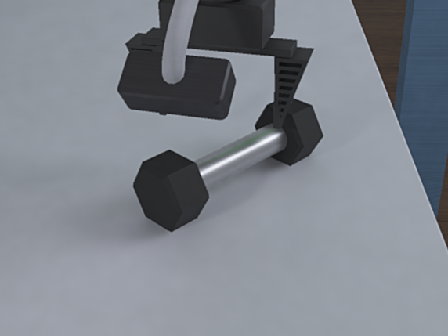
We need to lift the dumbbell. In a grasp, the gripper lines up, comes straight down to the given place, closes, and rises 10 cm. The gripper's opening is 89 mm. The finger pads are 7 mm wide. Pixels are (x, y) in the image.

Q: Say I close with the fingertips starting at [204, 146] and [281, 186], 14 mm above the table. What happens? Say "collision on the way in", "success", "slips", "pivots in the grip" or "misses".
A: success
